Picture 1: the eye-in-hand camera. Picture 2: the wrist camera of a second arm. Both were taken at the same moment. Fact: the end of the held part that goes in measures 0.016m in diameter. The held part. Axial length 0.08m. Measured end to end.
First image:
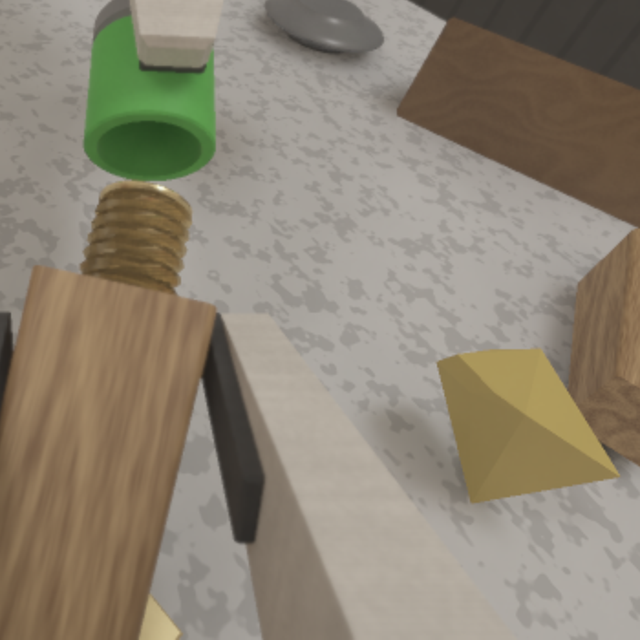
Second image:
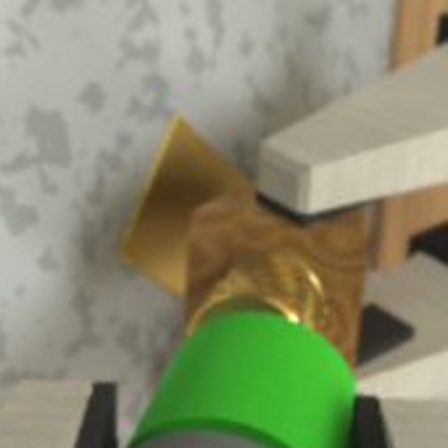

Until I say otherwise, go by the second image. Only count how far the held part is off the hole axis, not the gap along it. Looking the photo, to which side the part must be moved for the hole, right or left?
Right
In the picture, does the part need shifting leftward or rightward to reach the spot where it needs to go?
It needs shifting rightward.
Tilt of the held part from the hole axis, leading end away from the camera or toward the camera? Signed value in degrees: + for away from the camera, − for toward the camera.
-10
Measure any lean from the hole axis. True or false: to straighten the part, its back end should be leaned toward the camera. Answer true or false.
true
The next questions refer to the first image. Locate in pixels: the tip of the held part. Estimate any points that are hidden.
(146, 203)
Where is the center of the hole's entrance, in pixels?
(149, 150)
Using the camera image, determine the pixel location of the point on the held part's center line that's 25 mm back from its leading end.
(112, 353)
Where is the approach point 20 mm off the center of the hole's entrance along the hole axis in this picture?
(145, 265)
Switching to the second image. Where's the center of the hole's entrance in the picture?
(262, 393)
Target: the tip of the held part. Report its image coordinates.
(245, 352)
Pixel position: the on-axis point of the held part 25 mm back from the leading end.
(278, 288)
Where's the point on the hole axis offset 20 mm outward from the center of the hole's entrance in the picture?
(291, 308)
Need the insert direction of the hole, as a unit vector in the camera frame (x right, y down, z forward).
[-0.22, 0.39, -0.90]
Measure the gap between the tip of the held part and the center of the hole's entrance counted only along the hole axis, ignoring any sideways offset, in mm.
8
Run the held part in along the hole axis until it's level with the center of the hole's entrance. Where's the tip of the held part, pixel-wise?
(231, 388)
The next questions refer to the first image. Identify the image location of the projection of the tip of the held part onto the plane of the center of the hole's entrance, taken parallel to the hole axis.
(147, 161)
